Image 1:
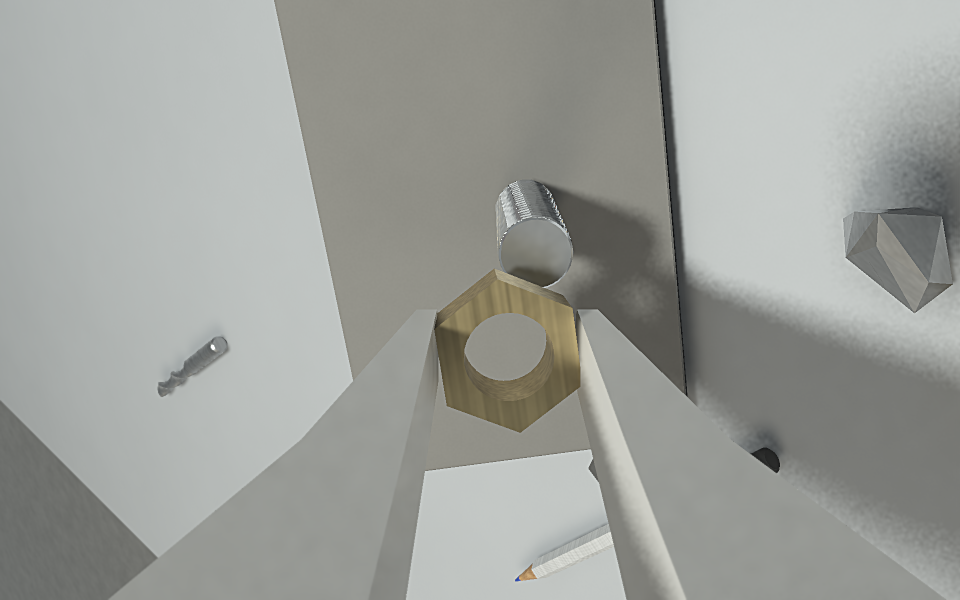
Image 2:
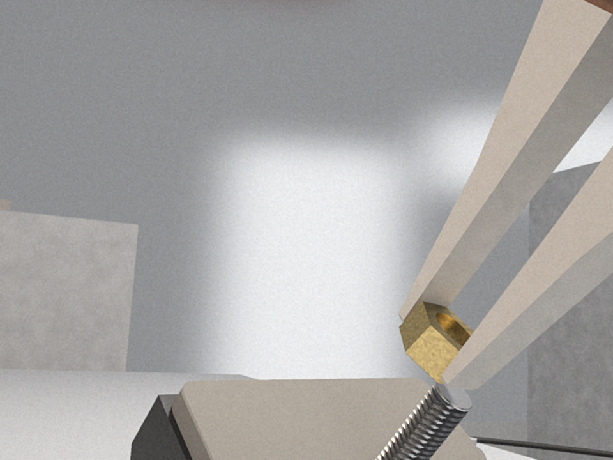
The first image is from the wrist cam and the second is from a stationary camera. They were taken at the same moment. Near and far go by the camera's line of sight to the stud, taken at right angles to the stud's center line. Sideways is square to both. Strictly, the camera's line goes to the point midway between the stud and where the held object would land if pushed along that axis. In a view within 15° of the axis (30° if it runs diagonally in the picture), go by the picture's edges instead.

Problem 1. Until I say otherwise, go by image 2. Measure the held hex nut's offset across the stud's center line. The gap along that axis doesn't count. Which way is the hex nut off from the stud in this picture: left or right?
left
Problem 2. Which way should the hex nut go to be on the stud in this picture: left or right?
right
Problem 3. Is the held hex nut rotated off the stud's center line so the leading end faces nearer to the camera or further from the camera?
nearer
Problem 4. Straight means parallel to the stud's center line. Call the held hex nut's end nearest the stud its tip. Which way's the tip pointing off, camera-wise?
Toward the camera.
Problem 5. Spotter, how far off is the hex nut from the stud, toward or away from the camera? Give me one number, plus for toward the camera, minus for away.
+8.5 mm
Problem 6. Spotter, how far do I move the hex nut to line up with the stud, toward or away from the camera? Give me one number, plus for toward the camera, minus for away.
-8.5 mm
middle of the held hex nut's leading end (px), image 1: (504, 340)
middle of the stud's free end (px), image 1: (536, 254)
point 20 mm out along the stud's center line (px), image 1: (542, 280)
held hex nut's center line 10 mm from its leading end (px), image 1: (507, 352)
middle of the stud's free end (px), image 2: (454, 393)
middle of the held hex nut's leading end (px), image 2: (429, 356)
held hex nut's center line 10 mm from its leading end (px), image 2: (448, 337)
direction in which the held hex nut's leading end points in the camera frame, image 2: [-0.58, 0.74, 0.35]
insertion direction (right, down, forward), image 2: [-0.47, 0.79, 0.39]
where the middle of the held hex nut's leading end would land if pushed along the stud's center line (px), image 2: (415, 375)
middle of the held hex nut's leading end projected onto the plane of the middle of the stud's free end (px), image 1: (503, 325)
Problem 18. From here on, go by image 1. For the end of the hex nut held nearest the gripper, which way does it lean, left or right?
right
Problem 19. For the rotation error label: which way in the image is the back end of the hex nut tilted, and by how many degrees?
Right, 3.2°
